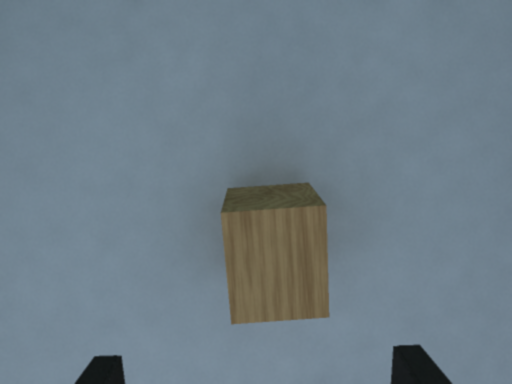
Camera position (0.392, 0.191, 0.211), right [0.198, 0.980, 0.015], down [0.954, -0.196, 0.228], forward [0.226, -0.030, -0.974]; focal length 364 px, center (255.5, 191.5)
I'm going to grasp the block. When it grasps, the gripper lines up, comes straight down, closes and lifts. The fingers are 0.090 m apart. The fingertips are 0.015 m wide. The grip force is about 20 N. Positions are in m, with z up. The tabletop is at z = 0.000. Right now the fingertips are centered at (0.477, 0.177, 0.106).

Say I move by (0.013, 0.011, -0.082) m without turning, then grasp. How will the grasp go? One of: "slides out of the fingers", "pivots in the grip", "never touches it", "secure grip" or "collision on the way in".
secure grip

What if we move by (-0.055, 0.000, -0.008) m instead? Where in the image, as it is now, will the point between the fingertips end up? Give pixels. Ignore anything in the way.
(224, 208)

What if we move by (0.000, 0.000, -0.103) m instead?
(254, 251)

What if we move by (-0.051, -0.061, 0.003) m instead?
(28, 269)
